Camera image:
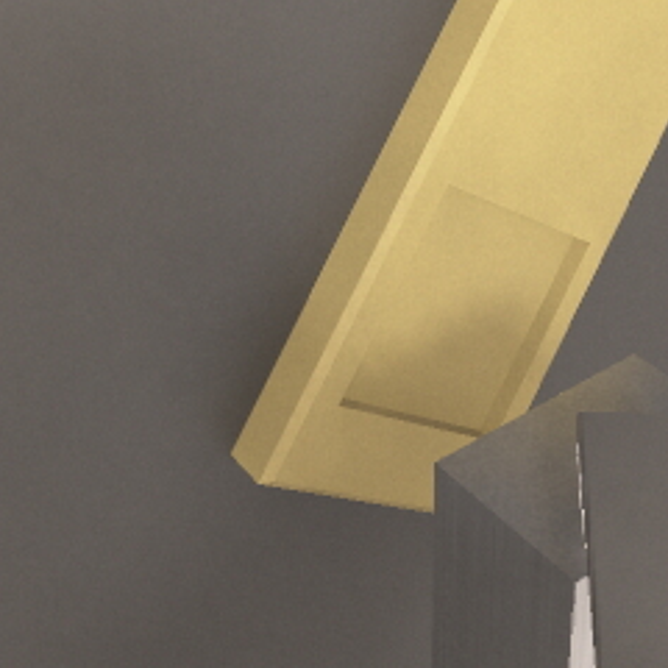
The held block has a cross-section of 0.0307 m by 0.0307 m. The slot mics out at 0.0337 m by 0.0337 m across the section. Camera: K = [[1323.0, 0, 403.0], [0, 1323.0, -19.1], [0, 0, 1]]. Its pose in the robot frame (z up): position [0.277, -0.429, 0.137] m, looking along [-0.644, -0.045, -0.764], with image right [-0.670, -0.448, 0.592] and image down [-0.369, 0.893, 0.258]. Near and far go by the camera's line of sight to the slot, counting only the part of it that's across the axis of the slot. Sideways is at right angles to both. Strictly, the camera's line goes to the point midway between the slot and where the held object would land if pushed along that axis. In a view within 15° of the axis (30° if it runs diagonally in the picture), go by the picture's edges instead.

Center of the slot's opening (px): (472, 319)
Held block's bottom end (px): (534, 513)
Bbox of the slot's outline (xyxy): [338, 184, 590, 441]
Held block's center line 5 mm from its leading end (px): (564, 538)
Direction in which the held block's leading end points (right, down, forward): [-0.62, -0.27, 0.74]
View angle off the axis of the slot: 50°
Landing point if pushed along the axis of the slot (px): (358, 365)
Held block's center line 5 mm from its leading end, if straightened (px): (563, 538)
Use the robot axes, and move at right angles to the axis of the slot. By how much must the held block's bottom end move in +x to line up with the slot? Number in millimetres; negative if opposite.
-16.9
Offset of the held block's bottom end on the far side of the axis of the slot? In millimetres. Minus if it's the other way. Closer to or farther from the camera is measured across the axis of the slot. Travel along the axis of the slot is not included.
-13.7
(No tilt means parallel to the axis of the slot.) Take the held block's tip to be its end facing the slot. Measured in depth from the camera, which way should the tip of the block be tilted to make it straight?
Away from the camera
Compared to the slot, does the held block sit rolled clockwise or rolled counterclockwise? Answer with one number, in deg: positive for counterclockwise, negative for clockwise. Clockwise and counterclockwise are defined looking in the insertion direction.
+34
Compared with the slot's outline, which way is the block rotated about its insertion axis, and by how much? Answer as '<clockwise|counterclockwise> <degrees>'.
counterclockwise 34
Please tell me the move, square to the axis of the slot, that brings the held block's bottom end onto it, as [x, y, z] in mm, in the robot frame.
[-16.9, -10.7, 0.0]
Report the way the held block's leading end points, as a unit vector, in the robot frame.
[0.04, 0.00, -1.00]
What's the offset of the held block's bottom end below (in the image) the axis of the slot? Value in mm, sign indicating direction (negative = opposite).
+14.5
